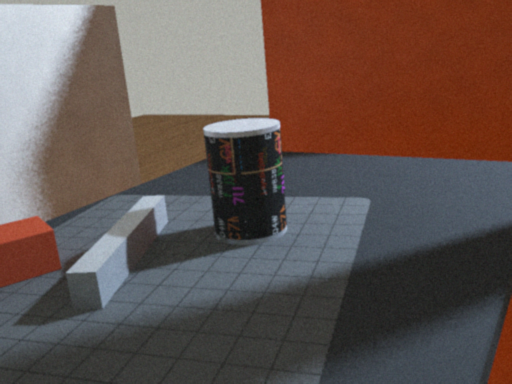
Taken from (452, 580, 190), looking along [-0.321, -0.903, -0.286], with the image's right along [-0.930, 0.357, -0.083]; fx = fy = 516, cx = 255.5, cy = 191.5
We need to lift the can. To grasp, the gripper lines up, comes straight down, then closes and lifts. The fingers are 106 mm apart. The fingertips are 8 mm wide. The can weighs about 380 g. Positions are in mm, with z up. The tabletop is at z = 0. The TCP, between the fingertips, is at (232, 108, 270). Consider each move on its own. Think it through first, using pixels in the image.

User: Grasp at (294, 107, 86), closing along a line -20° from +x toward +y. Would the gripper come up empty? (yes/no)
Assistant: Open fingertips: (188, 153) and (295, 144)
Their height above the table: 86 mm
Way in: clear.
The fingers overlap it by 24 mm from their tips.
Width at the pads: 73 mm
Once gripped, the pads press on it head-on.
Weight: about 380 g
Center of mass: (246, 179), 2 mm horizontally from the middle of where it's gripped
The pads can hold that.
Answer: no

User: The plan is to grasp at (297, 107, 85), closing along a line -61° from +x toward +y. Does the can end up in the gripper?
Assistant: Open fingertips: (202, 146) and (282, 154)
Their height above the table: 85 mm
Way in: clear.
The fingers overlap it by 25 mm from their tips.
Width at the pads: 73 mm
Once gripped, the pads press on it head-on.
Weight: about 380 g
Center of mass: (246, 179), 4 mm horizontally from the middle of where it's gripped
The pads can hold that.
Answer: Yes

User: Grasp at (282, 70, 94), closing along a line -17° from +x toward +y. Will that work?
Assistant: Open fingertips: (190, 139) and (290, 129)
Their height above the table: 94 mm
Way in: clear.
The fingers overlap it by 16 mm from their tips.
They meet a corner or a slope.
That's too steep for friction to hold.
Answer: No

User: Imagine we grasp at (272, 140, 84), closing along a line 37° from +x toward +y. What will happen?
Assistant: Open fingertips: (245, 166) and (302, 141)
Their height above the table: 84 mm
Way in: clear.
The fingers overlap it by 26 mm from their tips.
They meet a corner or a slope.
That's too steep for friction to hold.
Answer: It slips out as the fingers close.

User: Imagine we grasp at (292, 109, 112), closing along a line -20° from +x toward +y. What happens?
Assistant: Open fingertips: (187, 126) and (297, 117)
Their height above the table: 112 mm
Way in: clear.
Between the pads: nothing. They close 2 mm short of it.
Answer: The fingers miss it, and close on air.
